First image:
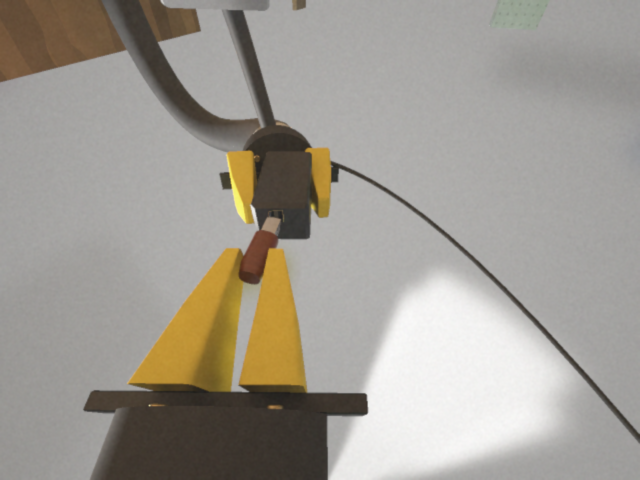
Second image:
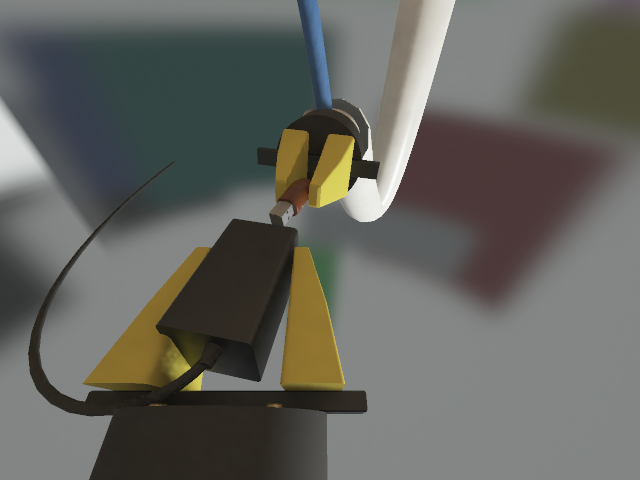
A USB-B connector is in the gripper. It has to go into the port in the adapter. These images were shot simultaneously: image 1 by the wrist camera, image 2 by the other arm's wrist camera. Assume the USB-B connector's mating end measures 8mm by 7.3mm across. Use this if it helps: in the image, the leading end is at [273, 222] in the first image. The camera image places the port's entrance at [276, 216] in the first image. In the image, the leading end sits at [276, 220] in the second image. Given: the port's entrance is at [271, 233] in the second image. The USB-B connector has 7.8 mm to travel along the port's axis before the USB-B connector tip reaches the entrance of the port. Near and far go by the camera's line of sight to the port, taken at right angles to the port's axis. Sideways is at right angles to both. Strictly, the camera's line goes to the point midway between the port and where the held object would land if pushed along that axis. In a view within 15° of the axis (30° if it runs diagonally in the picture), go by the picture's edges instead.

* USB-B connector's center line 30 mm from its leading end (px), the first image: [254, 265]
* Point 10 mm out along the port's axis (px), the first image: [273, 228]
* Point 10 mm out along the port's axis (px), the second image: [278, 221]
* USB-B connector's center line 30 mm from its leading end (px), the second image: [300, 191]
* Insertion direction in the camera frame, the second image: [-0.18, 0.64, -0.74]
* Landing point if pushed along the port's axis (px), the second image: [271, 230]
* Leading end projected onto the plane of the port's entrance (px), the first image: [275, 213]
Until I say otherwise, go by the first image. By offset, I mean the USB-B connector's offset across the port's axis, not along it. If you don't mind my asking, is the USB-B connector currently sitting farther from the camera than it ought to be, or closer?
closer
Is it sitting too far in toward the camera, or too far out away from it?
Too far in toward the camera
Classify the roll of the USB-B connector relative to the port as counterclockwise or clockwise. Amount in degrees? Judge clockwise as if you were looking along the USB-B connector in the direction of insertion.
Clockwise, 9.7 degrees
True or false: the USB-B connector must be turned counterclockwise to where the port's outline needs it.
True
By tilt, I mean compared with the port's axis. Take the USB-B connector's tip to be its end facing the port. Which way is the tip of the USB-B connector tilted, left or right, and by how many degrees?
Right, 9.3 degrees
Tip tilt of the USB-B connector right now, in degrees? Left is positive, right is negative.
-9.3°
